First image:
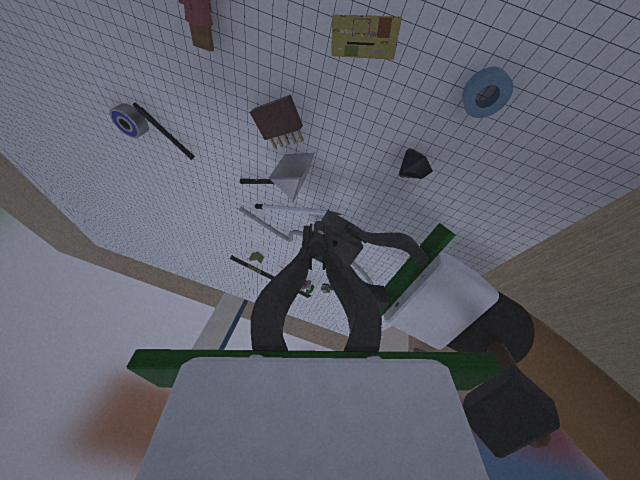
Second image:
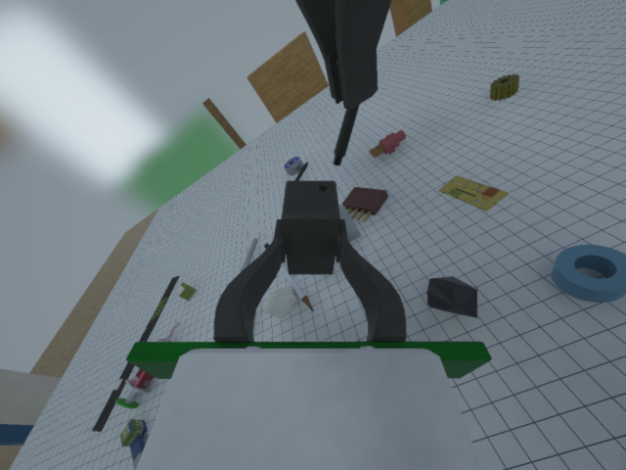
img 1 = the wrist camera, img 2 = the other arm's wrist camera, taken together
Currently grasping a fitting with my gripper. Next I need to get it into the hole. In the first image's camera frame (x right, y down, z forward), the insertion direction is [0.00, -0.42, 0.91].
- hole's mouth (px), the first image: (334, 243)
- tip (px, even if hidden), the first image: (318, 224)
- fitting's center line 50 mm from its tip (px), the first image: (317, 238)
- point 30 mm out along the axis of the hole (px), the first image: (337, 264)
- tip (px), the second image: (336, 164)
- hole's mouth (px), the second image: (322, 188)
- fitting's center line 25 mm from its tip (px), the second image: (349, 118)
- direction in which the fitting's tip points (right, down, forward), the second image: [-0.20, 0.74, 0.65]
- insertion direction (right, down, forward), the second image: [-0.01, 0.67, 0.74]
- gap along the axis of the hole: 3.1 mm
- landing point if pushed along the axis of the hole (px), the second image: (336, 168)
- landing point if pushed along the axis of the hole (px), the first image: (318, 222)
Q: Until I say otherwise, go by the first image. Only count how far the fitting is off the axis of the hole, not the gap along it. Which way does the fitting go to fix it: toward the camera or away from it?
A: Away from the camera, 17.9 mm.
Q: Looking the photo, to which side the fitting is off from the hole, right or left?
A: Left
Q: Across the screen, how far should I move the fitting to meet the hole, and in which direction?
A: 11.0 mm to the right
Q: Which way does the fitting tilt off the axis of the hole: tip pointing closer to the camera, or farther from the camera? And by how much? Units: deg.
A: farther, 13°
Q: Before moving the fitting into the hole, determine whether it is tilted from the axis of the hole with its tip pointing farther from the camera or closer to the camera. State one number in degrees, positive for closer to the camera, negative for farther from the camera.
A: -13
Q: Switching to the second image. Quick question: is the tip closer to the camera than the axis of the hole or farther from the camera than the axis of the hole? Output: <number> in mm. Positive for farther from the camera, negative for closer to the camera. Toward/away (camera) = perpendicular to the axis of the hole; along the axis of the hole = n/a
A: 19.8
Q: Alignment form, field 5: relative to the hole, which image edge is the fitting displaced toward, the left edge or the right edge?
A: Right edge
